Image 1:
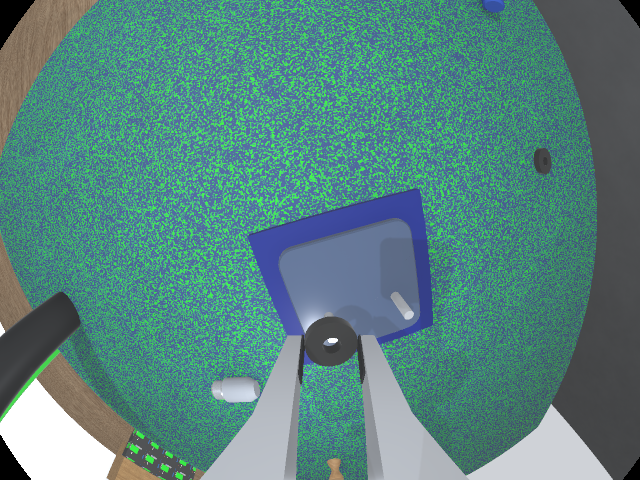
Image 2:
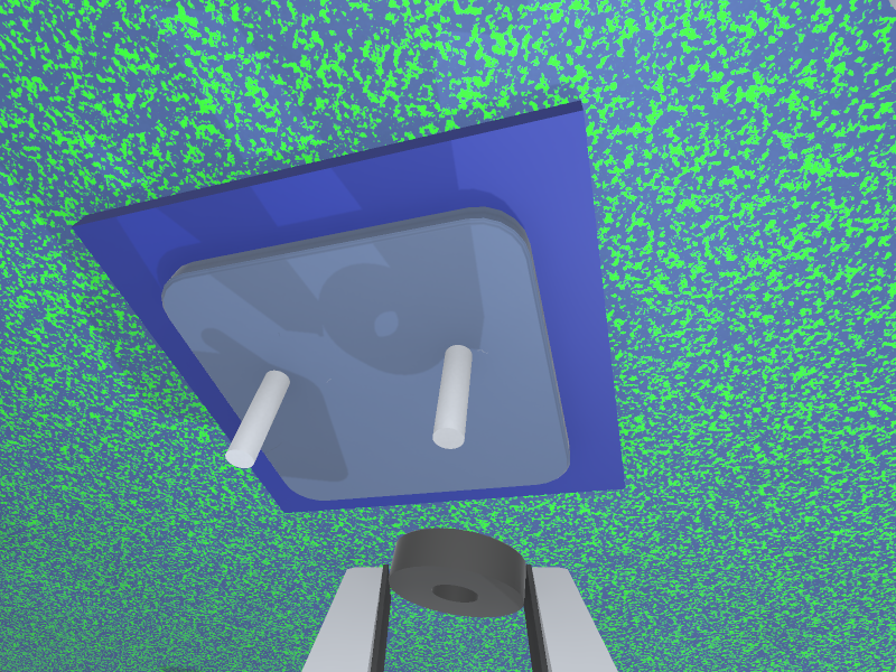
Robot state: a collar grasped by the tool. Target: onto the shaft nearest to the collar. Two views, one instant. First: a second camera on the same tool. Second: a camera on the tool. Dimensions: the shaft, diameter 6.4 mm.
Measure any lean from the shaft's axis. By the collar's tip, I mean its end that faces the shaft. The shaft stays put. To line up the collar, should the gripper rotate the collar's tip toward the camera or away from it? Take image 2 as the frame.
Rotate the tip 8.2° away from the camera.
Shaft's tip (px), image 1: (333, 339)
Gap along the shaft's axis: 1.66 cm
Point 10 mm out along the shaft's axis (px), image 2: (443, 480)
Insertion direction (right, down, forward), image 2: [0.10, -0.63, 0.77]
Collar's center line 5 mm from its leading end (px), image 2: (456, 583)
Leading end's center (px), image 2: (460, 556)
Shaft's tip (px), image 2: (448, 438)
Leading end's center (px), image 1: (329, 338)
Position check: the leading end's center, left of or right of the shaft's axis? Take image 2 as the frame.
Right
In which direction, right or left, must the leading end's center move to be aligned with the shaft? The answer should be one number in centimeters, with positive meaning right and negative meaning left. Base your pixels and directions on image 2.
-0.46
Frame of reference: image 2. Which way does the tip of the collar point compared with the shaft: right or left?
Right
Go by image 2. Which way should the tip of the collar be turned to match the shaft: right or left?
Left
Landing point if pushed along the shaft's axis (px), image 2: (466, 484)
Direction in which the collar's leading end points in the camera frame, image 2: [0.15, -0.73, 0.67]
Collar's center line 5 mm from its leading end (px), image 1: (331, 343)
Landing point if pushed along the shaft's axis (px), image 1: (326, 319)
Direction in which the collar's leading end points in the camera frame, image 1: [-0.15, -0.14, 0.98]
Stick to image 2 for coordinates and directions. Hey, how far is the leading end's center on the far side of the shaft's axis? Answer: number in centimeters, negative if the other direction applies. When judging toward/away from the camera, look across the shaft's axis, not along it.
1.43
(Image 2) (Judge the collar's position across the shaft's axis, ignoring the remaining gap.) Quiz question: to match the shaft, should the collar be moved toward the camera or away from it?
Toward it
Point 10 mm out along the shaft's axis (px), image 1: (335, 350)
